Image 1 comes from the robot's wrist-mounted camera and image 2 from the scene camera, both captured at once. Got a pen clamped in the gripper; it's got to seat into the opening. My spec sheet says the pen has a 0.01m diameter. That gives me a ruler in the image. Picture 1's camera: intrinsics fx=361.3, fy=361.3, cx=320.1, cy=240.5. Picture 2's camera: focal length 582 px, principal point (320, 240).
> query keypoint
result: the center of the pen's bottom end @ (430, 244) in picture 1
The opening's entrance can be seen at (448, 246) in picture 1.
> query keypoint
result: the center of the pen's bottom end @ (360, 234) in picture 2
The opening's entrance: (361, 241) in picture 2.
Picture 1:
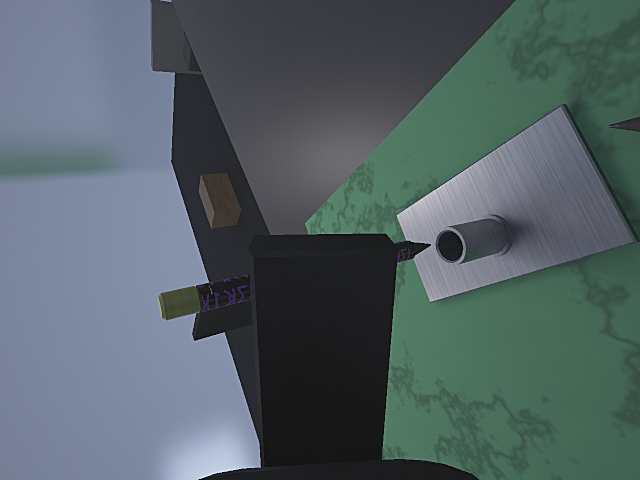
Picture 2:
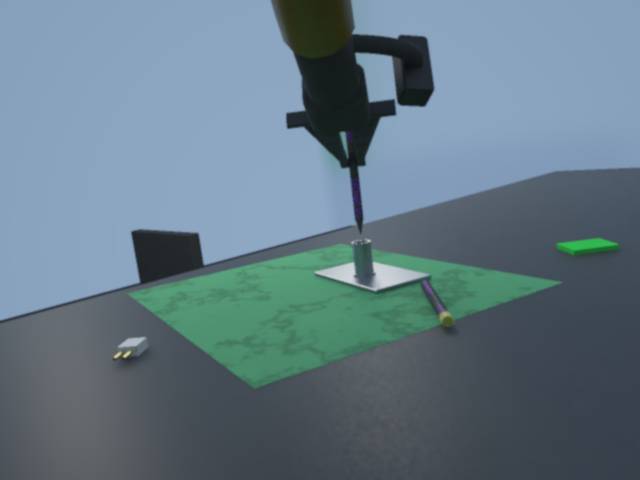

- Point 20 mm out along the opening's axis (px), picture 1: (422, 253)
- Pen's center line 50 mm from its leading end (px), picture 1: (356, 261)
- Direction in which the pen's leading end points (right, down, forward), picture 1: [0.85, -0.16, 0.50]
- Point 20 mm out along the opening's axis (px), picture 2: (359, 223)
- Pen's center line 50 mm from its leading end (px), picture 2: (356, 190)
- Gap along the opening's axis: 0.007 m
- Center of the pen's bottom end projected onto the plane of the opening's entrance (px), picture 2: (361, 240)
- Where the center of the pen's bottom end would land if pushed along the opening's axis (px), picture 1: (439, 242)
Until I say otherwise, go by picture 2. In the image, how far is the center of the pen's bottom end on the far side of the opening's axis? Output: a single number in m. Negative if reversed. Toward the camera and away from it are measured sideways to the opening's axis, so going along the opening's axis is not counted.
0.007
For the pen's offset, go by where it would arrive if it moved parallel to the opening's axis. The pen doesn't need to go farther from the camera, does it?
No, it doesn't.
